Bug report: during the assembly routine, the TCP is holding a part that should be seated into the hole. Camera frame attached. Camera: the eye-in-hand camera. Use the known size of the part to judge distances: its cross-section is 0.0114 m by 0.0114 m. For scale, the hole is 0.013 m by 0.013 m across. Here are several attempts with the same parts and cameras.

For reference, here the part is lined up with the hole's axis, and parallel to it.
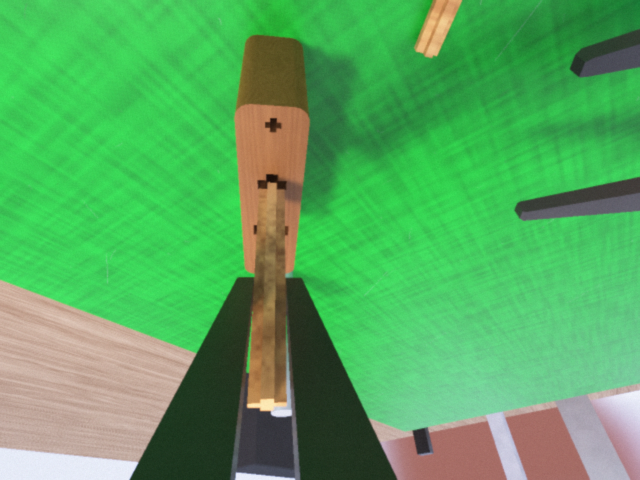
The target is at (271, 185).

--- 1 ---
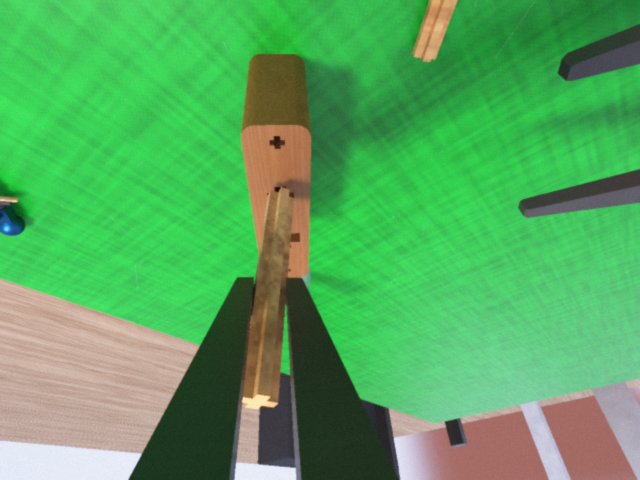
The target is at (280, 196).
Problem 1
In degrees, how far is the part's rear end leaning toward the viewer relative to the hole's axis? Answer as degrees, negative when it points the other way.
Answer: 4
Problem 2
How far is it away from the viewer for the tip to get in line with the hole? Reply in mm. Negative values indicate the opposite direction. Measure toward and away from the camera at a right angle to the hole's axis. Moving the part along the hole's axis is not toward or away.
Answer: 7.1
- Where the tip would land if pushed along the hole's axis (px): (280, 186)
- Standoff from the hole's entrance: 7.4 mm

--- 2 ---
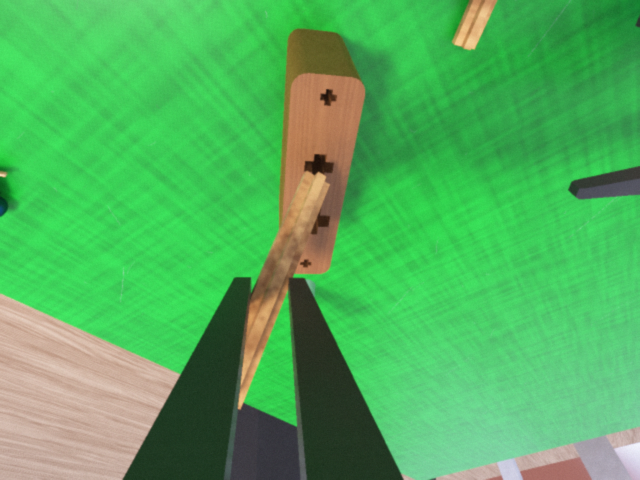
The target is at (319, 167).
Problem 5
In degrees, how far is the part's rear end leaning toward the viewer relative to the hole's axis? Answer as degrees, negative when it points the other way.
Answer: -19
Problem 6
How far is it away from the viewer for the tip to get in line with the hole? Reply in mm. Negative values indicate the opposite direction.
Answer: 1.8
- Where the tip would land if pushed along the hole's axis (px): (314, 164)
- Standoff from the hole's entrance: 12.0 mm

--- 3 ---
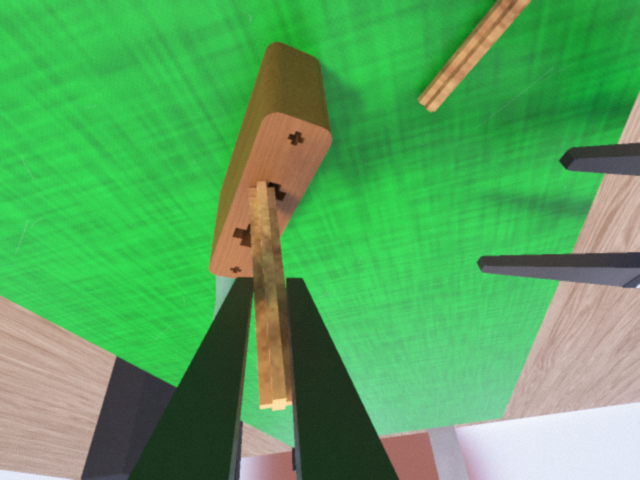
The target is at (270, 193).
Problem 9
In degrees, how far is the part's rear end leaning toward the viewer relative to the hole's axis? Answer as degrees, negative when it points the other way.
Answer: -1
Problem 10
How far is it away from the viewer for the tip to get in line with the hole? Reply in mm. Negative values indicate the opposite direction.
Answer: 2.0
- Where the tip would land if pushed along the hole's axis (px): (261, 189)
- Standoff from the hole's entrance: 0.7 mm

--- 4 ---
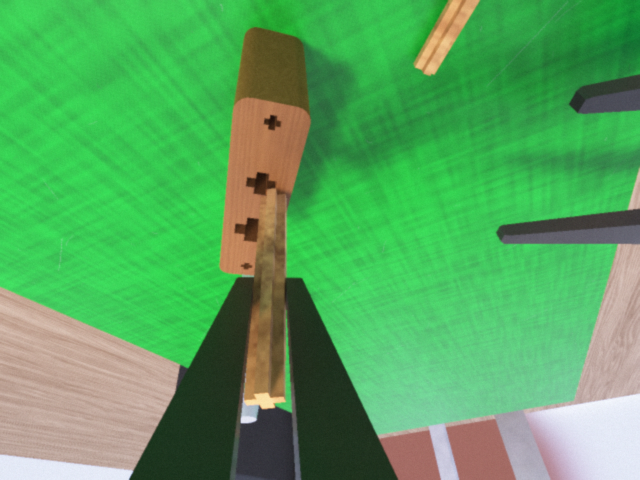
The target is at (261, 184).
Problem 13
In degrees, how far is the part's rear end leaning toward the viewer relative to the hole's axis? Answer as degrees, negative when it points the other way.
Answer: 4
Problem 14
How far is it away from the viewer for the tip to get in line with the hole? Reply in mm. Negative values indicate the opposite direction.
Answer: -7.7
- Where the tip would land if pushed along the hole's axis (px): (273, 197)
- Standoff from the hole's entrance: 0.6 mm

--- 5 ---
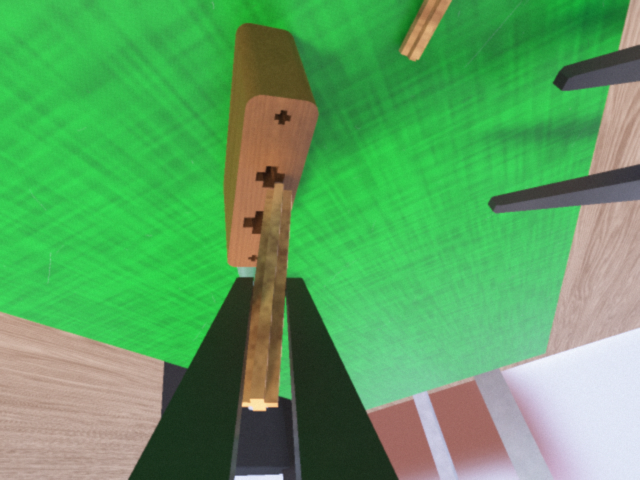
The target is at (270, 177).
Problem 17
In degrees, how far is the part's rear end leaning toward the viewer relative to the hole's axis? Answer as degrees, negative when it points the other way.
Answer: 3
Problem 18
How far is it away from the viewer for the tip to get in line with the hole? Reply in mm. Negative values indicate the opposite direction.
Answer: -3.0
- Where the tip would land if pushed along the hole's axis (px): (277, 181)
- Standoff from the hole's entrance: 7.9 mm

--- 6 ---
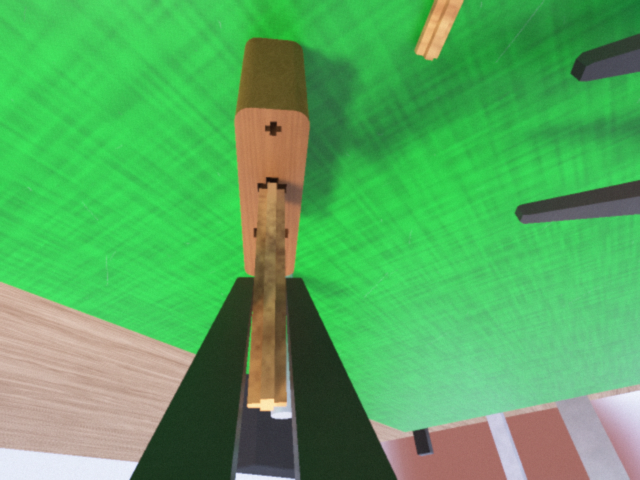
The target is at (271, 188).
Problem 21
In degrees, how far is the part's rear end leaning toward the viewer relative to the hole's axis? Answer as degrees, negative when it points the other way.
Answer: 0
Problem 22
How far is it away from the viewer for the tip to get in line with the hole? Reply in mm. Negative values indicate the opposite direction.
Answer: 0.7
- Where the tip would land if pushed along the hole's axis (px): (271, 187)
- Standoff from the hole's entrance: 3.4 mm

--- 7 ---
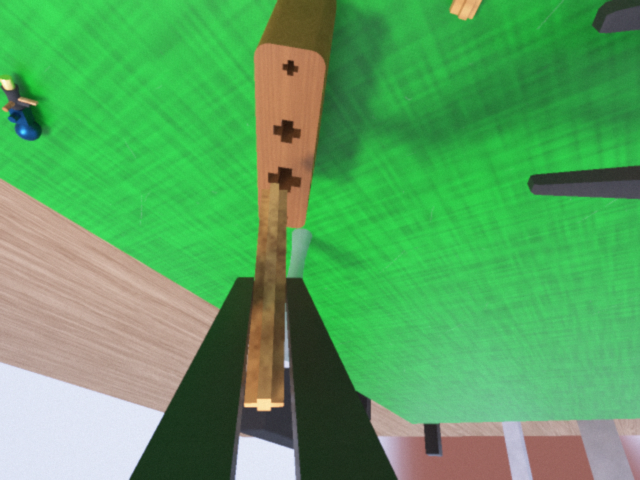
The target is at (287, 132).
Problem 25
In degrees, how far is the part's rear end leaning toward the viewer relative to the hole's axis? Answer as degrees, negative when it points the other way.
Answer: 5
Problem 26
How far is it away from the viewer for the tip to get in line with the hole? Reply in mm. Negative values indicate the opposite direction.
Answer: -11.4
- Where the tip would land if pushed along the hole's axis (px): (284, 150)
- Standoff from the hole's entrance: 29.7 mm
